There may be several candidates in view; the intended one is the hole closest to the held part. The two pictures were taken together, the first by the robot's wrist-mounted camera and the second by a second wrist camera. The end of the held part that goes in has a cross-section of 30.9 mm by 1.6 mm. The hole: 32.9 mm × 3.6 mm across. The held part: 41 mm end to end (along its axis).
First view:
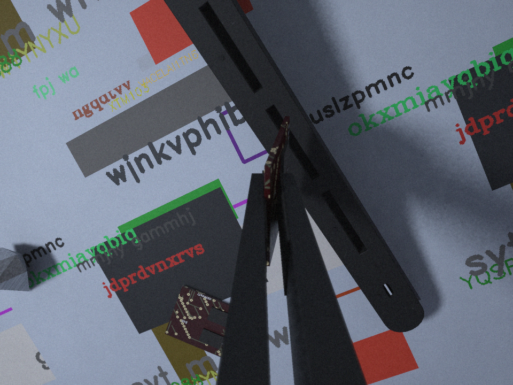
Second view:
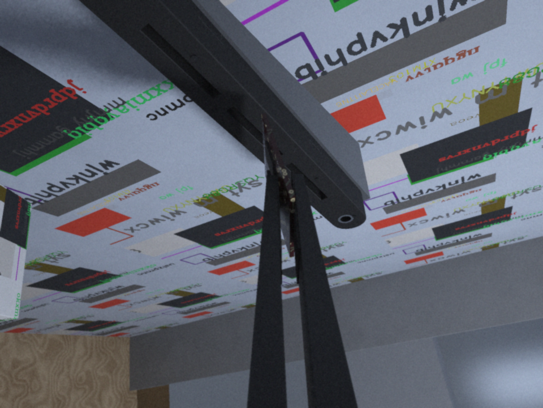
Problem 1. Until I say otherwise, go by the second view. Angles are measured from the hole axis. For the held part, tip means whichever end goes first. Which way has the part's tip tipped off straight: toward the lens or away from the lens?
Away from the lens, by 7°.
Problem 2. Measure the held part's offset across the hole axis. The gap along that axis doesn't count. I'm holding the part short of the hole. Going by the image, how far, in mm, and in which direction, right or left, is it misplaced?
3.4 mm, right
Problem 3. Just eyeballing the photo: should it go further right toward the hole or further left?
It should go further left.
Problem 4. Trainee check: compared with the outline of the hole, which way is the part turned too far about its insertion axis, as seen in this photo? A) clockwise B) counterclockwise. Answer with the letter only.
A
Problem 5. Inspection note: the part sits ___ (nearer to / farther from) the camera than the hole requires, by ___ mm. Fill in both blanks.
Nearer to, 2.8 mm
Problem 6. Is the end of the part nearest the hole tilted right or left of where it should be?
left
